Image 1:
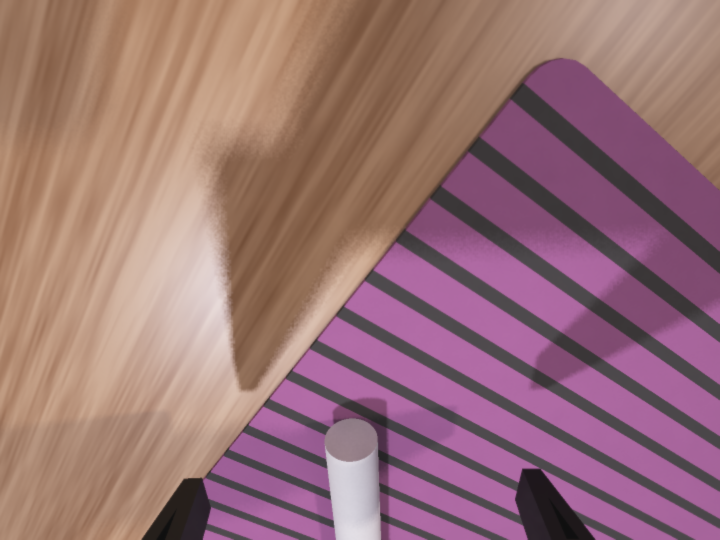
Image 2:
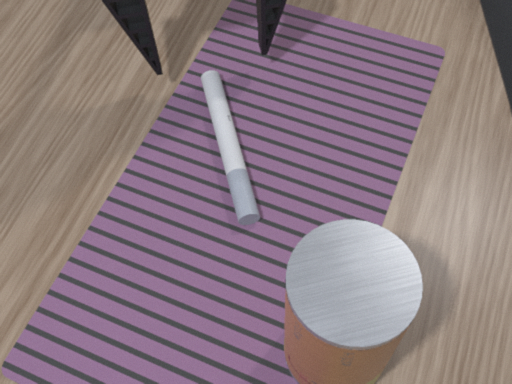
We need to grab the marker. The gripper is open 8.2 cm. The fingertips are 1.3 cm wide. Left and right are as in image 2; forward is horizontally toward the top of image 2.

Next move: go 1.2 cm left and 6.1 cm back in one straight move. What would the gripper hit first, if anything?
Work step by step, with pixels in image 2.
Path of the gripper's tip: (211, 59) to (192, 119)
Height above the table: 2.6 cm to 2.6 cm
Nothing is in the way.
Answer: Nothing
